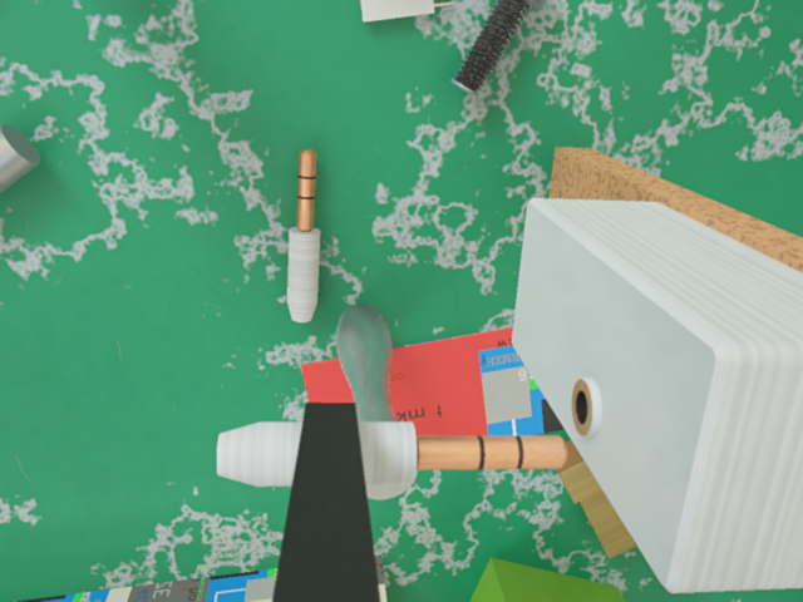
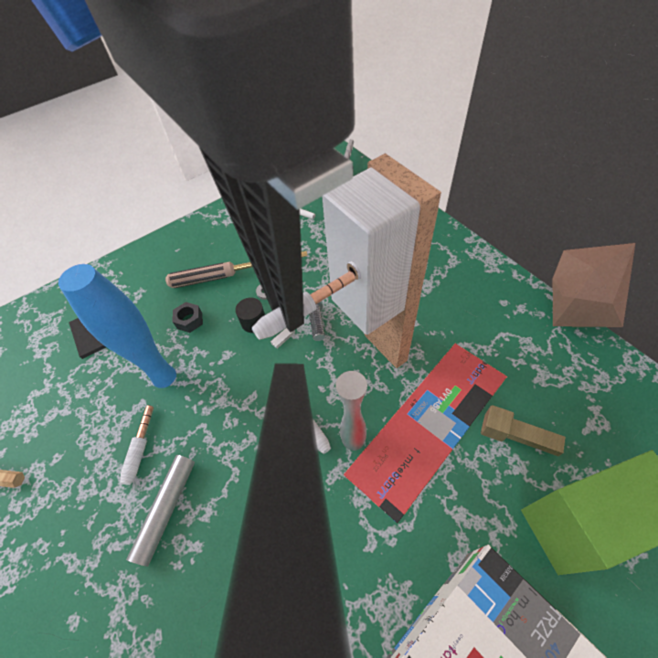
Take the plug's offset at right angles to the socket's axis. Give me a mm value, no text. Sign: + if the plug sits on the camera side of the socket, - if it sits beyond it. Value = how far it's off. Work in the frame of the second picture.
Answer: 8.6
